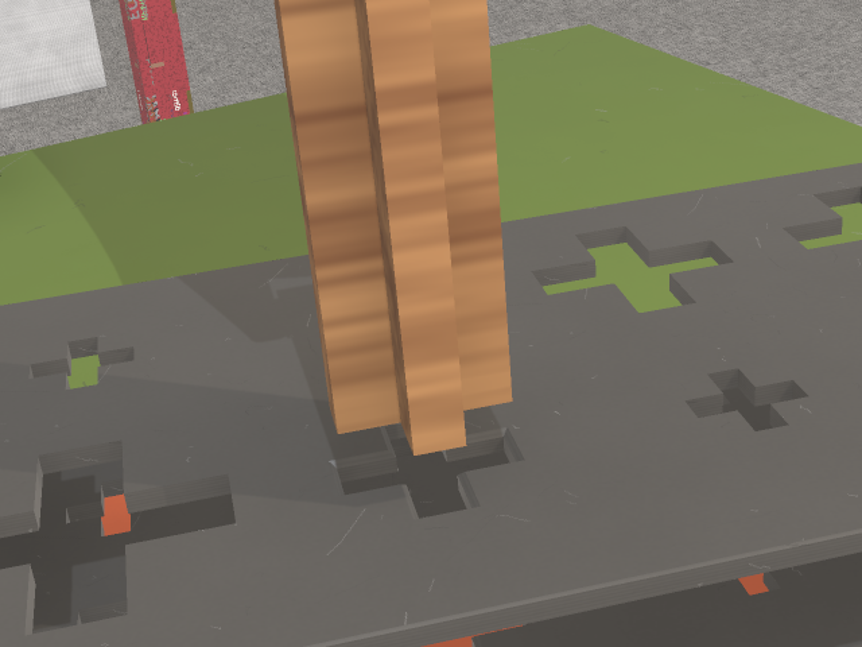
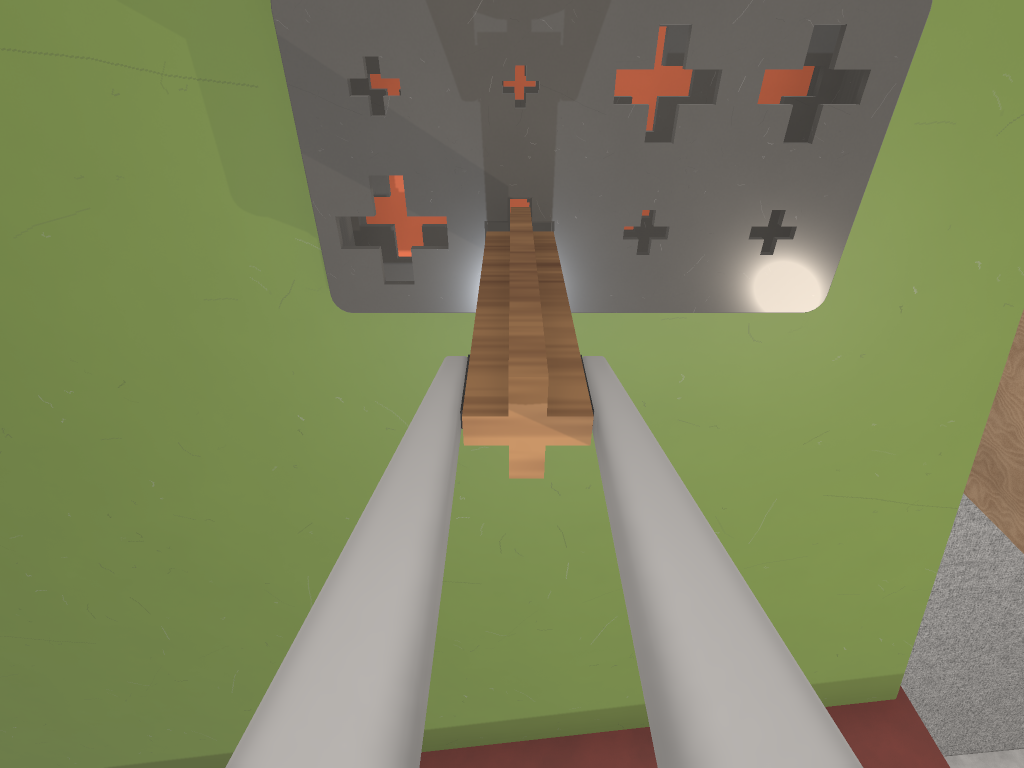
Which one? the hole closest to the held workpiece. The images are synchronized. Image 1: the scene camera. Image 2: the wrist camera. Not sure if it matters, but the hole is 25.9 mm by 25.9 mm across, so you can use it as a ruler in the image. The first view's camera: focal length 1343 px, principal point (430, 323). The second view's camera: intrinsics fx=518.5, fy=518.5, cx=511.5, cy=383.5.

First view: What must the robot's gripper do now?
It's lined up and straight, so push it straight in.
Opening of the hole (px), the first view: (425, 460)
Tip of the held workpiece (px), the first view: (420, 405)
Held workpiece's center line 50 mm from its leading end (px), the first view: (387, 72)
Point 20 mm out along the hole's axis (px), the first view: (414, 342)
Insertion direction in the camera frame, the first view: [0.08, 0.88, 0.46]
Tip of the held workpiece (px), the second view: (519, 240)
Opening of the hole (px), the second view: (519, 233)
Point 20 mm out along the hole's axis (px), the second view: (520, 249)
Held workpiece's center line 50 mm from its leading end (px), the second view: (522, 293)
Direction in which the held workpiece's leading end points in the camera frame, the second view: [0.00, -0.55, 0.83]
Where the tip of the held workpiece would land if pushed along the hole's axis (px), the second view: (519, 233)
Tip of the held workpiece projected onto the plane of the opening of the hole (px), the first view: (426, 460)
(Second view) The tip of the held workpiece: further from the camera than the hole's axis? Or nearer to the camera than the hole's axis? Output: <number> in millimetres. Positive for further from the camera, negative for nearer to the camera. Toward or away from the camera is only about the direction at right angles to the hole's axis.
0.0
